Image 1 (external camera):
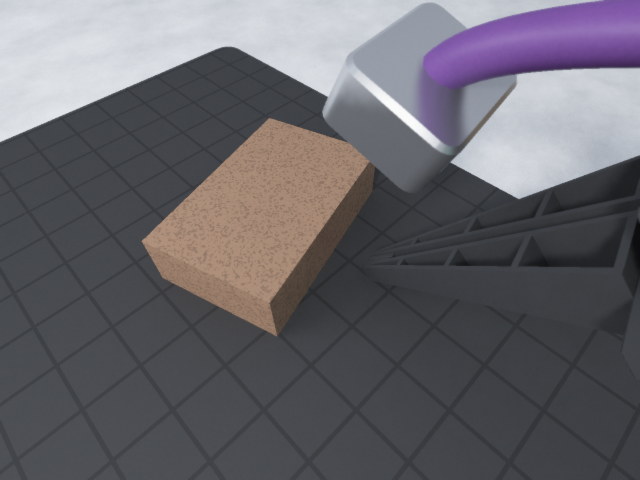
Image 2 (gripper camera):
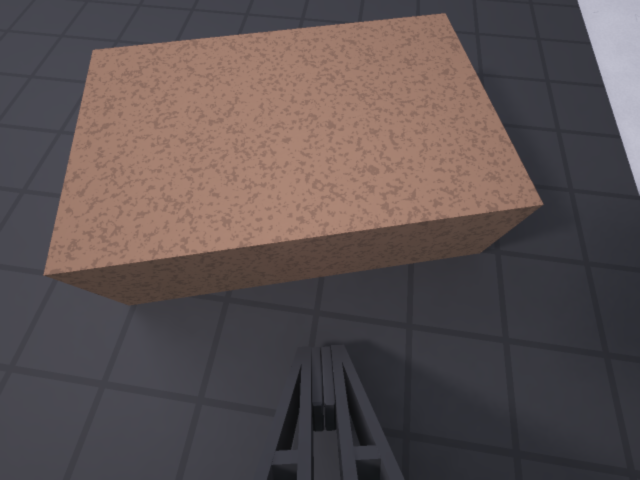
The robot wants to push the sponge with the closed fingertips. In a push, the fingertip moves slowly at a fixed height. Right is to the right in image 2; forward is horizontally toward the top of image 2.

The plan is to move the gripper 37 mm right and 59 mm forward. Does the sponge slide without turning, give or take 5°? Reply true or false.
false

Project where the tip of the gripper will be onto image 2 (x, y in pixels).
(428, 171)

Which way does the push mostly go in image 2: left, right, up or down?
up

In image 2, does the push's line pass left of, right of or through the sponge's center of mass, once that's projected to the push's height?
Right of it
